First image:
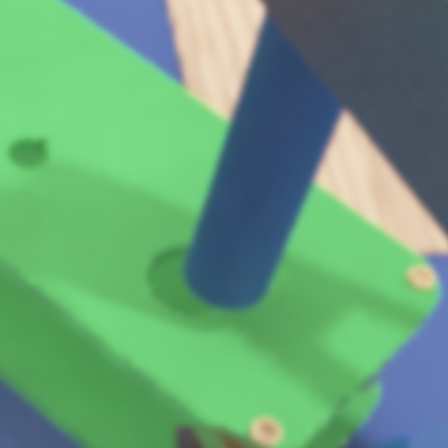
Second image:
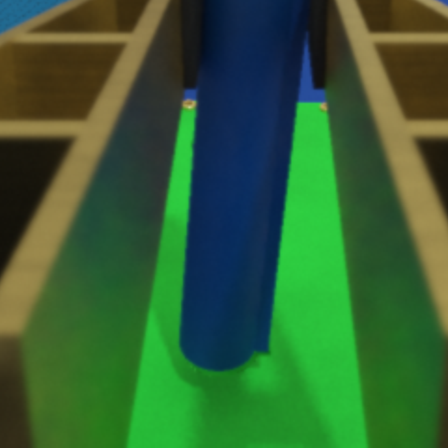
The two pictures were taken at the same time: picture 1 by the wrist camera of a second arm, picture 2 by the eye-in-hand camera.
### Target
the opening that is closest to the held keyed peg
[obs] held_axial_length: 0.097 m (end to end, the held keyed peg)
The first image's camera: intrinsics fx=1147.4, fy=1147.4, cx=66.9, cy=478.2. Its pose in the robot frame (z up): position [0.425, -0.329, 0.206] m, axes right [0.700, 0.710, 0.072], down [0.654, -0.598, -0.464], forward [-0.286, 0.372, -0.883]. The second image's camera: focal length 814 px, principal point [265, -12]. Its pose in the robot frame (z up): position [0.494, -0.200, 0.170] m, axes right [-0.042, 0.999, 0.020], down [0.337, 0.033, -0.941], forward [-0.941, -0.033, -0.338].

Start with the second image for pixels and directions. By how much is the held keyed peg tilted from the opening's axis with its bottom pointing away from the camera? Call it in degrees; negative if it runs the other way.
1

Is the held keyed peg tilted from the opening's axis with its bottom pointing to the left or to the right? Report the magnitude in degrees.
Left, 4°

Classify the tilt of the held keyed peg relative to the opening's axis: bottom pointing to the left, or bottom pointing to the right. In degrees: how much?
Left, 4°
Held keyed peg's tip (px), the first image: [226, 275]
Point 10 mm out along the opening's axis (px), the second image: [221, 307]
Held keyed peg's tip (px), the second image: [217, 340]
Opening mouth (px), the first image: [191, 278]
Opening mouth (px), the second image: [220, 345]
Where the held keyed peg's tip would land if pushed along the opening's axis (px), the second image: [217, 369]
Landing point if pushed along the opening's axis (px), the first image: [218, 301]
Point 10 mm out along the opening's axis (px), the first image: [201, 243]
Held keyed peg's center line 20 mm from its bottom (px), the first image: [256, 194]

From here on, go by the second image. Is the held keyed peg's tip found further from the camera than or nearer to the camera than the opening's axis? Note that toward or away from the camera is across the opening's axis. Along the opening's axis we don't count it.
Nearer

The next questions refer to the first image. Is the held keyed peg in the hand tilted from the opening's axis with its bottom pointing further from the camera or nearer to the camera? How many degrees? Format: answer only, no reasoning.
Nearer, 4°

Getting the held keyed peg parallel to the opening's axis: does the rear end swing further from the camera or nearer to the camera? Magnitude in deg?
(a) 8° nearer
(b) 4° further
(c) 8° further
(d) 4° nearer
d

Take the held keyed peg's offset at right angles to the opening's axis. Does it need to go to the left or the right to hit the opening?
left

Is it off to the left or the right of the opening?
right

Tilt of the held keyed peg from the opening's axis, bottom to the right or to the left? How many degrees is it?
Left, 2°

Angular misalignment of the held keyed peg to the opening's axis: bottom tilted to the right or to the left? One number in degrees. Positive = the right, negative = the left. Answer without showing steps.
-2
